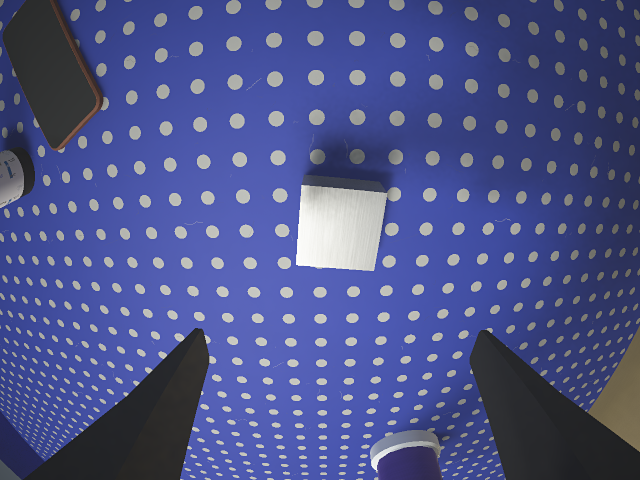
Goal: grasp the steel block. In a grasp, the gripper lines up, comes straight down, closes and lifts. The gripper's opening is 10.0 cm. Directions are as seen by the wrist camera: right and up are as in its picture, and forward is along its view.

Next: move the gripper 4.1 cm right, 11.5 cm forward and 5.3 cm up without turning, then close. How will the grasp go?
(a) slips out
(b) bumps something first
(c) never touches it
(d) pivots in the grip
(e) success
b
